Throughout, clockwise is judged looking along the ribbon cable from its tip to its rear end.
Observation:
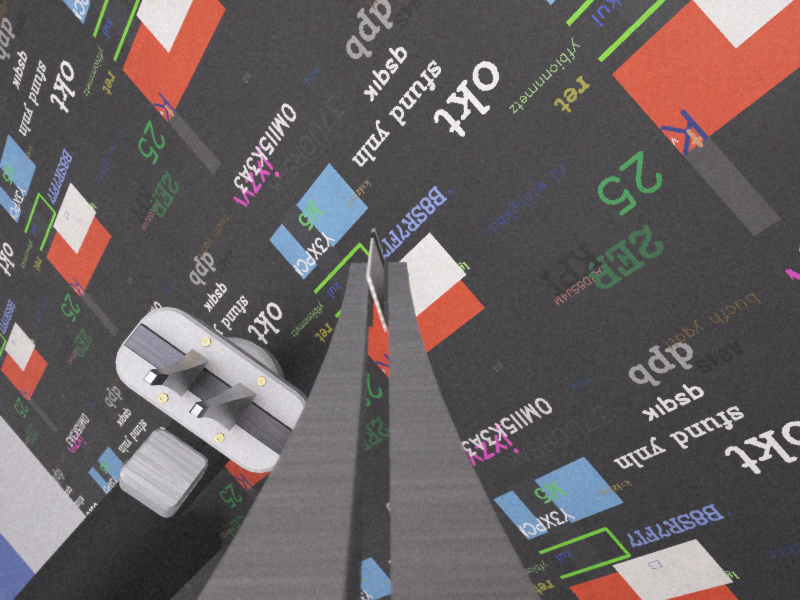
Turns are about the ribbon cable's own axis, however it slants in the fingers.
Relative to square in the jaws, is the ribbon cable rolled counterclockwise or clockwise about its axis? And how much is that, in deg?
16° clockwise
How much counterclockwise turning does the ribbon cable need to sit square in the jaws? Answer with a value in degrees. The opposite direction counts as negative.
+16
